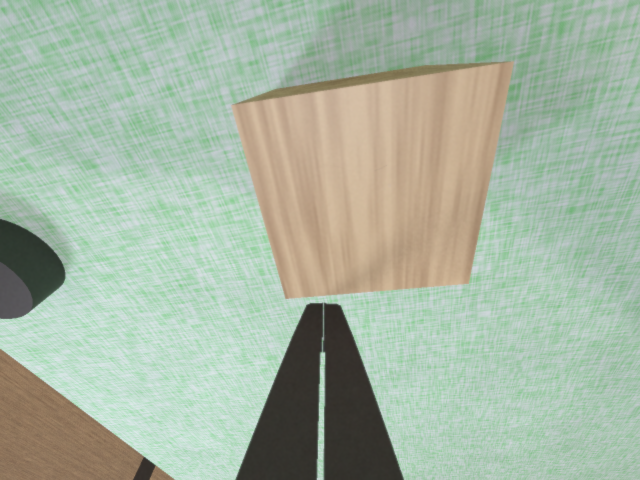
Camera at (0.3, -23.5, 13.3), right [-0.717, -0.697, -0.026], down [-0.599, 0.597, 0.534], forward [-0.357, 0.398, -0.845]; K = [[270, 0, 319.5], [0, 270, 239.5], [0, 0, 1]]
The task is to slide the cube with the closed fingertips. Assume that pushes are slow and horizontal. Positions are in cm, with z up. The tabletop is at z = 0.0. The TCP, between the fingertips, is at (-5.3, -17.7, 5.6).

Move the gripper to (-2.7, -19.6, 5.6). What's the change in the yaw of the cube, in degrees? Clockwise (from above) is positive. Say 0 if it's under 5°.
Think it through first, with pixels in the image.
The push goes from (323, 307) to (310, 240).
In the image, it goes mostly up.
The center of mass is at (359, 174). Projected to the push's height, it's at (367, 200).
The push's line passes left of the center of mass.
Pushing up, left of the center of mass, turns it clockwise.
Answer: 18

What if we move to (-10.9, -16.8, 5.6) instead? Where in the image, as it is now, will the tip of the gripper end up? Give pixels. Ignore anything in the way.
(394, 375)

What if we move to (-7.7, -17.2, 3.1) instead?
(352, 299)
